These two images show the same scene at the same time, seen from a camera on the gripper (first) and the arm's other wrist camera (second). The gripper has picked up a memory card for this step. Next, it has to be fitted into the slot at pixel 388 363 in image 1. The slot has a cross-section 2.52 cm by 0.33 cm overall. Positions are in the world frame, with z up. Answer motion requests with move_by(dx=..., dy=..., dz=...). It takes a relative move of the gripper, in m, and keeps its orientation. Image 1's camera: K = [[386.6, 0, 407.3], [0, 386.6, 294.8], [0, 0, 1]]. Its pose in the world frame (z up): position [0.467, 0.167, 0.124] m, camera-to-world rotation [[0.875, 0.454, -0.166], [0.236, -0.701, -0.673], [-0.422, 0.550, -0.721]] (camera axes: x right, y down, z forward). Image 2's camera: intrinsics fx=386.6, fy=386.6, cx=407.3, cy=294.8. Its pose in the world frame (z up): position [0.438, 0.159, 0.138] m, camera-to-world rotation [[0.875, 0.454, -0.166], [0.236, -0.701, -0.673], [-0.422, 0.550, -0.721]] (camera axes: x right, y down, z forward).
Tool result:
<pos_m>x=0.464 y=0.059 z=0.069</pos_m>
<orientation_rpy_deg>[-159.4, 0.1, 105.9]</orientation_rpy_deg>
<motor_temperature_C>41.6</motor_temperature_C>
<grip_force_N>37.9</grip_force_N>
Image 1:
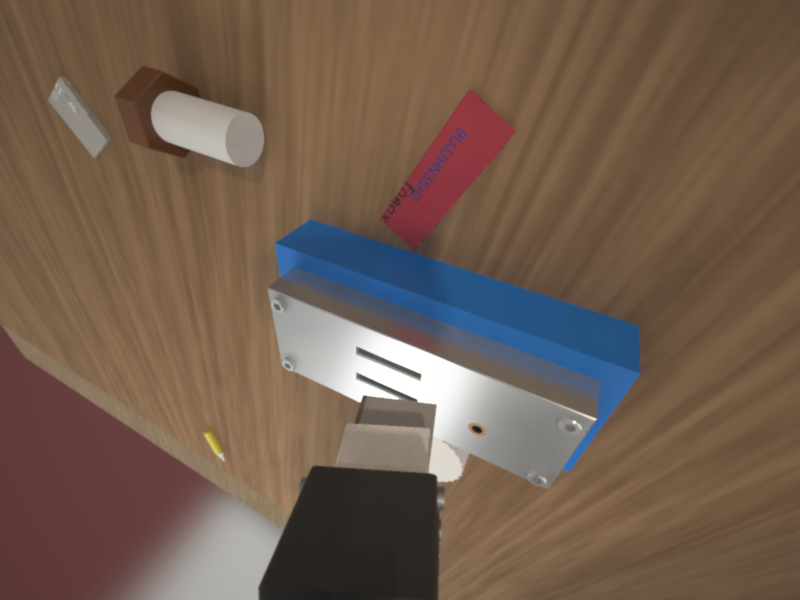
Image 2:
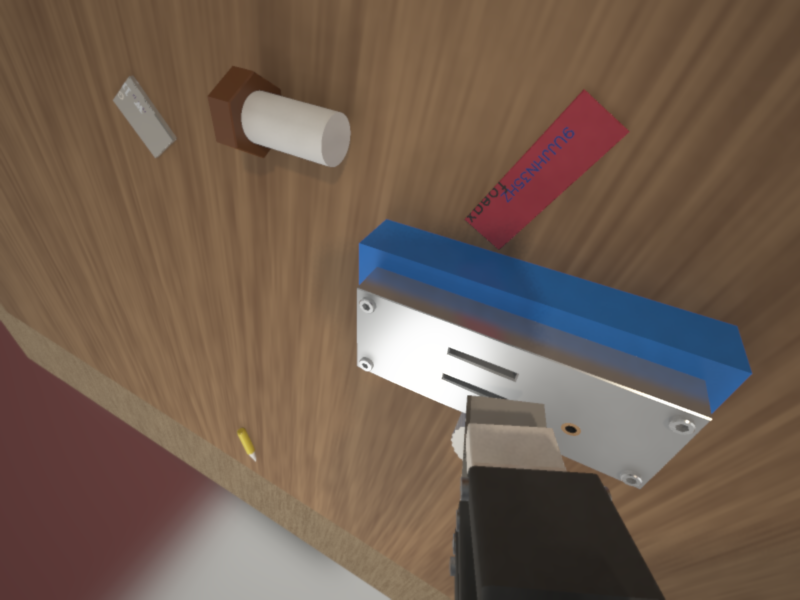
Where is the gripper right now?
x=0.464 y=0.059 z=0.069

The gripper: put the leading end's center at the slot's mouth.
move_by(dx=-0.011, dy=-0.005, dz=-0.014)

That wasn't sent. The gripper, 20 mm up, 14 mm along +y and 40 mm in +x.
move_by(dx=0.040, dy=0.014, dz=0.020)
